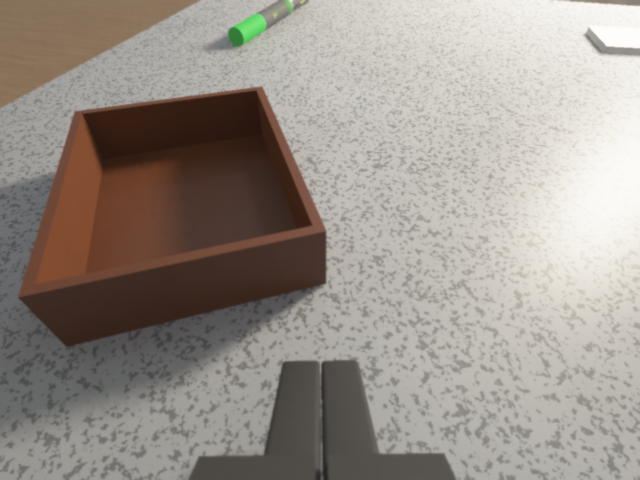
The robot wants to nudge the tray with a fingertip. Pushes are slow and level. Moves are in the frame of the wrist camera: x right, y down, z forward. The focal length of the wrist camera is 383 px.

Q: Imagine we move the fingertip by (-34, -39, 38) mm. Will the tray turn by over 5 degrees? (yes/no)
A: no

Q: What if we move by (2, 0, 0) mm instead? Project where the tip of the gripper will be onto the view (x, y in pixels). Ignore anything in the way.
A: (327, 373)

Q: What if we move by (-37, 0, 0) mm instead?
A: (198, 373)

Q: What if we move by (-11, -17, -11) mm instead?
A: (280, 324)

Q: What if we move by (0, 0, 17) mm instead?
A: (320, 356)
